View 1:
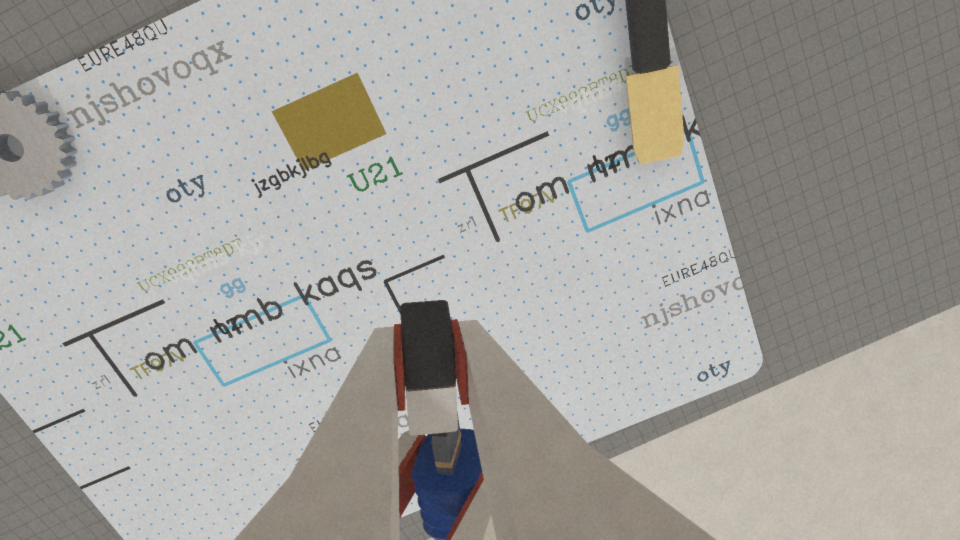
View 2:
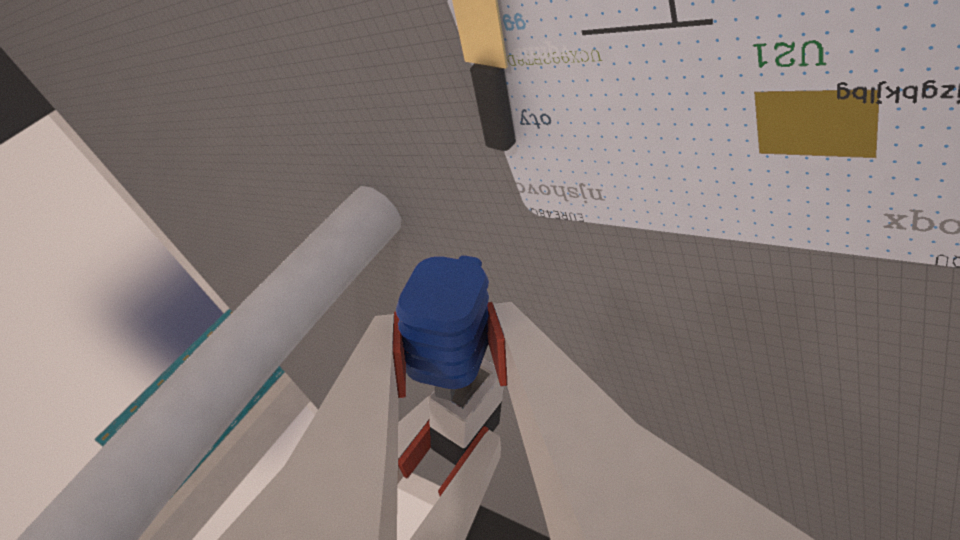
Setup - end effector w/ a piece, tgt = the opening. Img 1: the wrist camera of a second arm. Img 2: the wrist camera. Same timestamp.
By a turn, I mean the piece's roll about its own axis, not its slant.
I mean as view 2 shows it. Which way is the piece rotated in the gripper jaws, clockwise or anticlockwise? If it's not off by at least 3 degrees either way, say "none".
Clockwise
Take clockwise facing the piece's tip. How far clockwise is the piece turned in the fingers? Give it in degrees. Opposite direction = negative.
-23
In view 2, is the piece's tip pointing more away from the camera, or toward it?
Away
